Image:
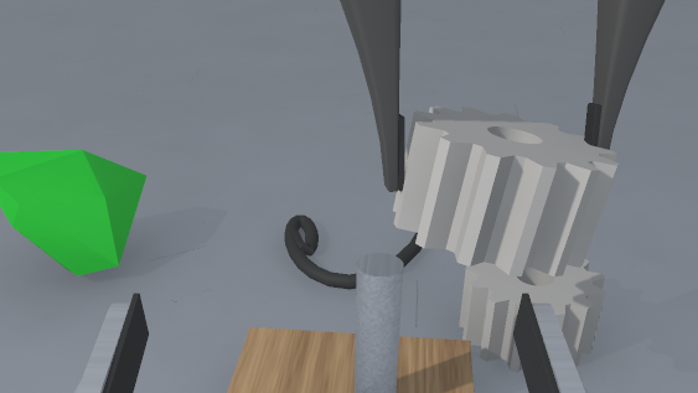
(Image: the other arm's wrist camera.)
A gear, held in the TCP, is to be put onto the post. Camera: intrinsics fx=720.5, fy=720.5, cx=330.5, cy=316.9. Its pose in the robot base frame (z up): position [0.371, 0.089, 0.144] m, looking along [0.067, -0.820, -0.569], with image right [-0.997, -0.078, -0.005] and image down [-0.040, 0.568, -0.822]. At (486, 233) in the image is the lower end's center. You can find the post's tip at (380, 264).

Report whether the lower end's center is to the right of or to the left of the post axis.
Right

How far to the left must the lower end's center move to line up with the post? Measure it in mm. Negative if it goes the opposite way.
24

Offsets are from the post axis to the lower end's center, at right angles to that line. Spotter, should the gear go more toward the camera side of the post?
No

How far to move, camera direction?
1 mm away from the camera.

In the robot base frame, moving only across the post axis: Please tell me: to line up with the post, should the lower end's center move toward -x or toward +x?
+x

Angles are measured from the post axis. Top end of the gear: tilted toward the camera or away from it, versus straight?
Away

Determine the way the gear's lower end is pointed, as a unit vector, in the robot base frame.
[0.16, 0.11, -0.98]

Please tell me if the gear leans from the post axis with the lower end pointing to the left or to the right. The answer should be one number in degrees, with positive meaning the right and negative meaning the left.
-9

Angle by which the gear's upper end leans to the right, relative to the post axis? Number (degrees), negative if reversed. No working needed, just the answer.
9

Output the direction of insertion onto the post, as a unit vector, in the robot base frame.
[0.00, 0.00, -1.00]

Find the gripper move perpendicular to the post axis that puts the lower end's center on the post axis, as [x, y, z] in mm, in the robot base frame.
[24.0, -3.0, 0.0]
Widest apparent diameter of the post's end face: 47 px
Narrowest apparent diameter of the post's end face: 24 px
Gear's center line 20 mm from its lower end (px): (511, 147)
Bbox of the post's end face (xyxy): [356, 252, 403, 276]
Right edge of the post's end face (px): (403, 266)
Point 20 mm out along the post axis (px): (383, 188)
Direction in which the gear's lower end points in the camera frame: [-0.16, 0.86, 0.48]

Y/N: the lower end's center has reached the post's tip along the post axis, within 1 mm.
No
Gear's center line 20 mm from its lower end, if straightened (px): (497, 149)
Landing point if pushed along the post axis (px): (481, 274)
